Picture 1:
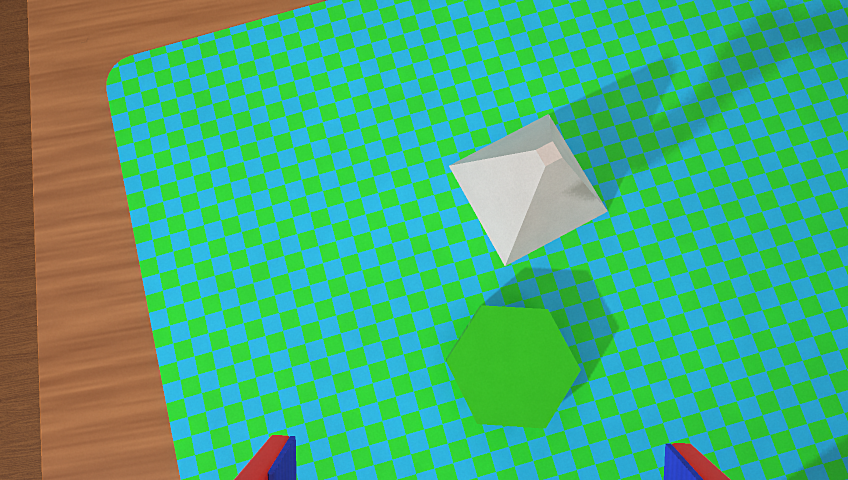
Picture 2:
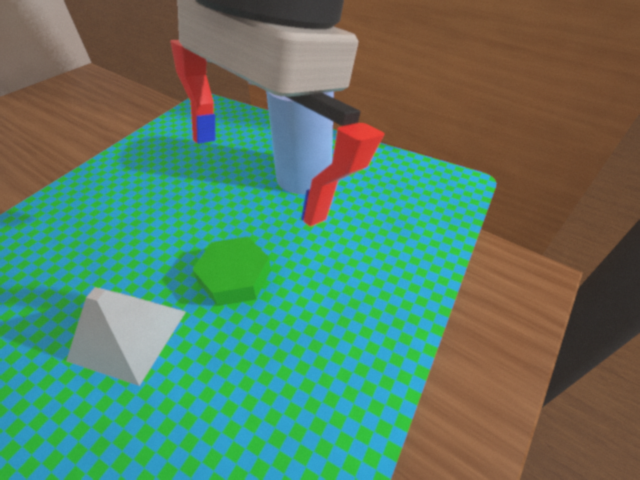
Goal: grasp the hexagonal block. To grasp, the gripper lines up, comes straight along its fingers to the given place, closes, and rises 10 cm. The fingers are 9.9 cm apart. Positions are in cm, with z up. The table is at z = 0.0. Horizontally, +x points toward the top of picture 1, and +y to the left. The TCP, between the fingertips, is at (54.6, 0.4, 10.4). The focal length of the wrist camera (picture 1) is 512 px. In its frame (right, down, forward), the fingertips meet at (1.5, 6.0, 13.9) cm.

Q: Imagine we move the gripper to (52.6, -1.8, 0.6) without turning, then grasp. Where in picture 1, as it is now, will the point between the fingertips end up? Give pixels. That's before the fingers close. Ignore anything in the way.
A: (513, 453)

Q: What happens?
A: The fingers miss it, and close on air.

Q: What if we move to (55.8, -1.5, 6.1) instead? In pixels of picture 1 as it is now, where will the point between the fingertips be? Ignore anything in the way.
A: (521, 396)

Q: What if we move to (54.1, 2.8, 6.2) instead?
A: (402, 446)

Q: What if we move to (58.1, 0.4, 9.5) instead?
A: (473, 330)

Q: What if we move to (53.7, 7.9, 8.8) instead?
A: (228, 476)

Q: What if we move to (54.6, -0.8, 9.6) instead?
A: (519, 455)

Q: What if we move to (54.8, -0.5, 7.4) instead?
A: (499, 432)

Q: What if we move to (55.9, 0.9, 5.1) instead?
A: (453, 388)
